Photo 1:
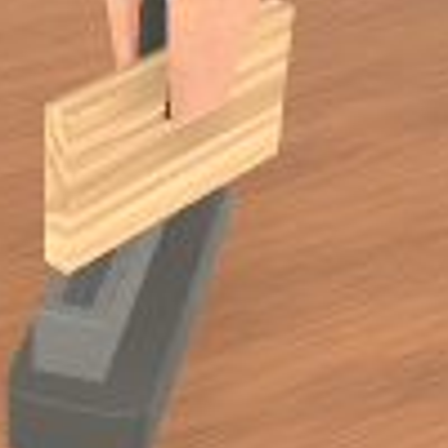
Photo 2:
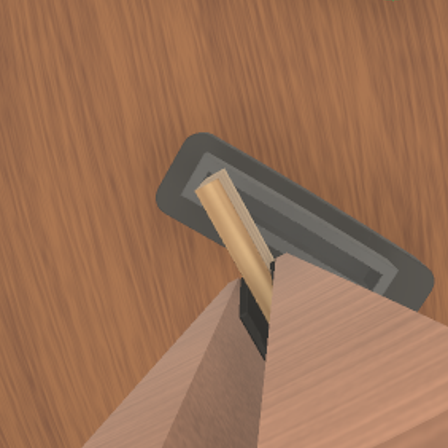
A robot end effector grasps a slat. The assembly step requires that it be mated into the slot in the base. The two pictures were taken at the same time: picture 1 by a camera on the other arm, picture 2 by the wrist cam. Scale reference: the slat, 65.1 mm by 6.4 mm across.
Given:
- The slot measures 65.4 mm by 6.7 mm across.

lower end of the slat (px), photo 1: [167, 204]
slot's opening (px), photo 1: [115, 214]
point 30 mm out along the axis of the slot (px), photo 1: [120, 100]
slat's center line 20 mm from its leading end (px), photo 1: [172, 127]
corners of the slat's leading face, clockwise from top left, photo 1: [45, 260], [256, 142], [277, 153], [67, 275]
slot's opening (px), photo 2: [292, 233]
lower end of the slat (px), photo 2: [266, 266]
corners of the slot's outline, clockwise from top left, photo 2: [208, 171], [382, 275], [371, 292], [197, 190]
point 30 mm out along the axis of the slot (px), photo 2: [301, 253]
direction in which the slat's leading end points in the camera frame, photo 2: [0.00, -0.27, 0.96]
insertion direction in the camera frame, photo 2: [0.00, -0.29, 0.96]
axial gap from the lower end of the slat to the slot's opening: 8 mm
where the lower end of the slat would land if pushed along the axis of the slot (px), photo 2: [265, 260]
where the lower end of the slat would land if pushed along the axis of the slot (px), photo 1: [165, 231]
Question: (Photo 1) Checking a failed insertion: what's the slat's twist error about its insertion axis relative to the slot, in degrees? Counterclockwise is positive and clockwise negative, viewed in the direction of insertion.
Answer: -31°
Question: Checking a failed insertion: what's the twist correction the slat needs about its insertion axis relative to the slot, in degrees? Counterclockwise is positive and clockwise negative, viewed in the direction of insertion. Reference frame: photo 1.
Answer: 31°
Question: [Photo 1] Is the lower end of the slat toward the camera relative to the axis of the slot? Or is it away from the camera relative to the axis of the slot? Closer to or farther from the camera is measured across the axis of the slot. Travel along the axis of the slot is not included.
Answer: toward
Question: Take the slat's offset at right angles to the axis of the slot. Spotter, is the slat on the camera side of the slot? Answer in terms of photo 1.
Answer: Yes
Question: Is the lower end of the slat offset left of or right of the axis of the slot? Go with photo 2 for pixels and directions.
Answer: left
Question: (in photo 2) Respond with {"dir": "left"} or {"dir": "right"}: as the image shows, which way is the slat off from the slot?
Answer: {"dir": "left"}
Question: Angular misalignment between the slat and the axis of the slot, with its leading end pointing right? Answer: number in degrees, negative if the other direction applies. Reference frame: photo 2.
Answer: 0
